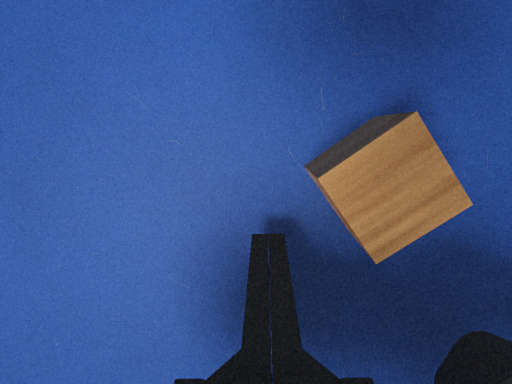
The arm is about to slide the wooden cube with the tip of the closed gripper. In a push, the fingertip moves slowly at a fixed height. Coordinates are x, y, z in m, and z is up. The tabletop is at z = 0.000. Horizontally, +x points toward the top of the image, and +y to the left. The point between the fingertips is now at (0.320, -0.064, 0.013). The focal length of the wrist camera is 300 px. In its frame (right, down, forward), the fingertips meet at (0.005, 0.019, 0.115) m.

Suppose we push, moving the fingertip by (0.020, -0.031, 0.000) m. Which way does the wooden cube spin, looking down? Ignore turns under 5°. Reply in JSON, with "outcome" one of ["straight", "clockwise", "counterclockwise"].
{"outcome": "straight"}
